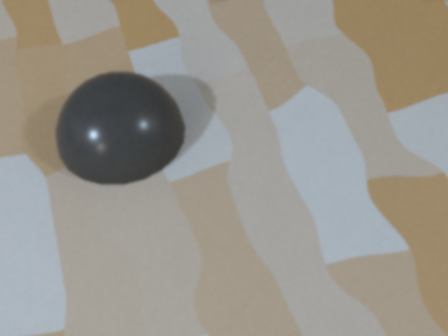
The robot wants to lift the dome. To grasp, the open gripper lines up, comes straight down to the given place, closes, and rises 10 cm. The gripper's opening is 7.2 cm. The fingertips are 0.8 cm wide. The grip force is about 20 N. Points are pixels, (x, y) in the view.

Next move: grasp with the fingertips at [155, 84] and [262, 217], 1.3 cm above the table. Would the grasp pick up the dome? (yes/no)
no
